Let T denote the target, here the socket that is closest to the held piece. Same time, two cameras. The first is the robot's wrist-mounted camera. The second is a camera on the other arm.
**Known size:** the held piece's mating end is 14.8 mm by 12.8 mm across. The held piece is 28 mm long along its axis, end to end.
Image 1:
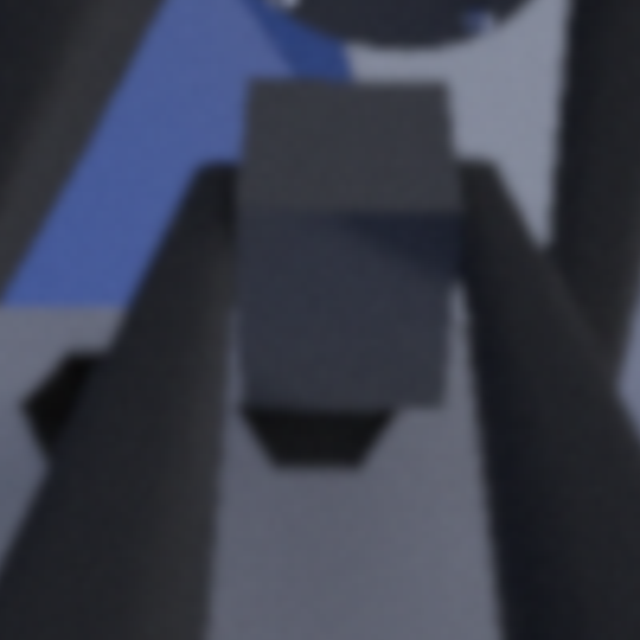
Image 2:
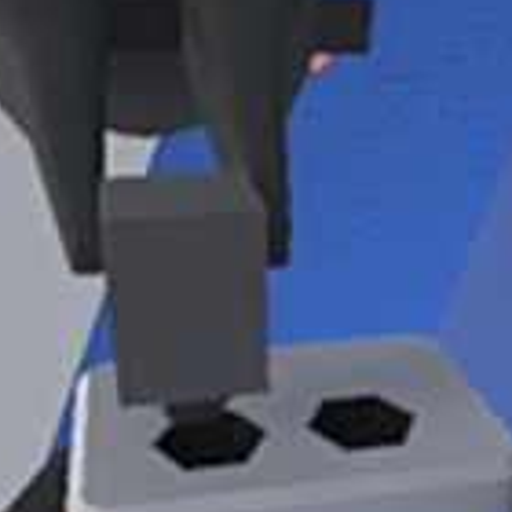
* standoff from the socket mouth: 5.0 mm
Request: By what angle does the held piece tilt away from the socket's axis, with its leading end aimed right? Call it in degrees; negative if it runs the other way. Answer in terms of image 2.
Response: 0
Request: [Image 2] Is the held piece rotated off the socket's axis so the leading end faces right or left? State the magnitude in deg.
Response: 0 degrees
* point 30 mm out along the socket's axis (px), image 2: (196, 216)
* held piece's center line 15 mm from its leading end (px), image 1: (344, 257)
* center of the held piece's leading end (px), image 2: (192, 405)
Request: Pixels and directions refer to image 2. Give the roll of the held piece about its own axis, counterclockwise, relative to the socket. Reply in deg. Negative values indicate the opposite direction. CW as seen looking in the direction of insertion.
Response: 0
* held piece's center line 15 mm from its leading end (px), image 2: (185, 298)
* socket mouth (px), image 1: (317, 410)
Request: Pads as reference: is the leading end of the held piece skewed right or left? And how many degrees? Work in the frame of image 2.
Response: 2 degrees right
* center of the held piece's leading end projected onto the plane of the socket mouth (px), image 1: (338, 414)
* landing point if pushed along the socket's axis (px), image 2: (195, 438)
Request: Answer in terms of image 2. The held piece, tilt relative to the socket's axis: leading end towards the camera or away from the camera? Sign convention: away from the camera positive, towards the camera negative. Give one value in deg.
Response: 1
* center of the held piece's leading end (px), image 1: (339, 378)
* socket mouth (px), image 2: (210, 438)
